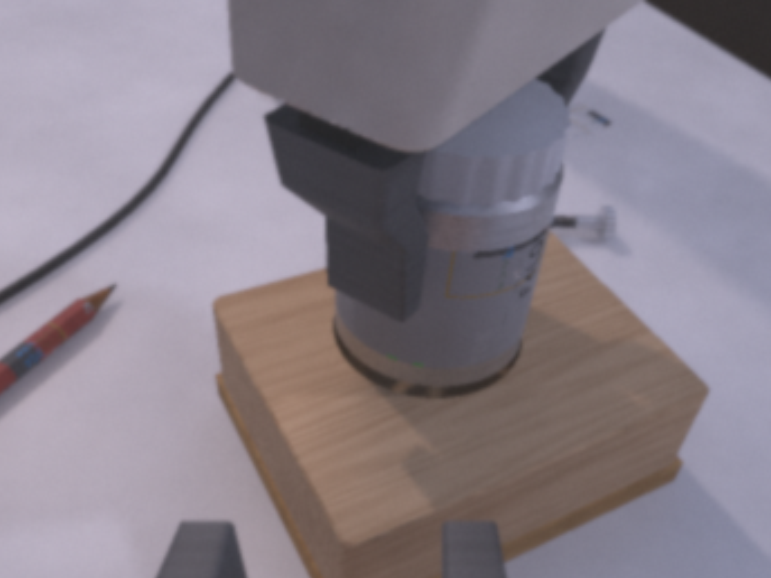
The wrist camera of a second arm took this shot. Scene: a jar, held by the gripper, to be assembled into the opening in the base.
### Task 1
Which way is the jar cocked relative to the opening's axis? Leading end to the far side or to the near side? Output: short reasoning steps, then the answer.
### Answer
Leading end at (428,323)
50 mm back along its center line: (450,177)
If it were straight, that would be at (446,181)
The difference has a component of 4.0 px to the far side
At about 2.16 px/mm, that's 4.0 / 2.16 = 1.9 mm
Its top leans asin(1.9 / 50) = 2° that way, so its leading end points to the near side
Final answer: near side
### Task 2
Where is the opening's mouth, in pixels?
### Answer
(428,327)
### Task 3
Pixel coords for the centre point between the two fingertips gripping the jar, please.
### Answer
(440,237)
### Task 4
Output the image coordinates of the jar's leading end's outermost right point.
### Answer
(514,335)
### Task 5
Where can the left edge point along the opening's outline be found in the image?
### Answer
(334,315)
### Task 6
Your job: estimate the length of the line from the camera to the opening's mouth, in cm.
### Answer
24.0 cm
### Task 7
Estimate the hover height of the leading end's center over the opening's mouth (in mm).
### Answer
1.2
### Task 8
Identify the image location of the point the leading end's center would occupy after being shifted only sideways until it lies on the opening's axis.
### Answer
(429,324)
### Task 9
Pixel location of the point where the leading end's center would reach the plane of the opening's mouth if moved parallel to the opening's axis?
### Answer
(428,326)
